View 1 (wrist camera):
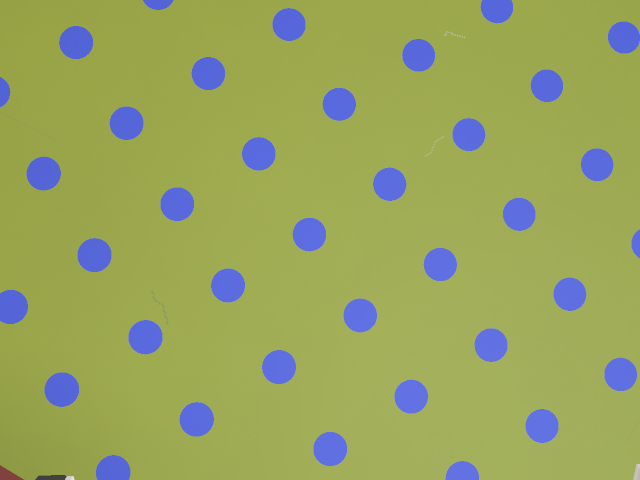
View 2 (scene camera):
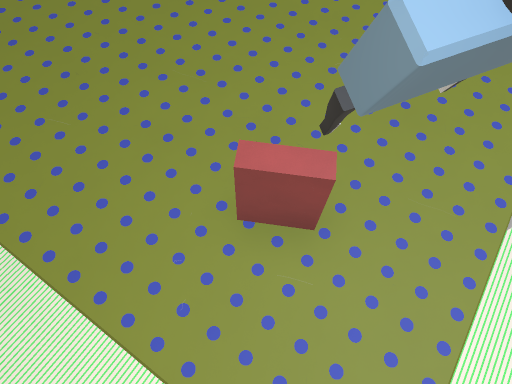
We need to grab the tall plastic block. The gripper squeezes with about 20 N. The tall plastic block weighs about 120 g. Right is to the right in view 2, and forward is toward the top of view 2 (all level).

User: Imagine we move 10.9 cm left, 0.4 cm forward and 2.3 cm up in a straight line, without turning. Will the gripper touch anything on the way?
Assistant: No.
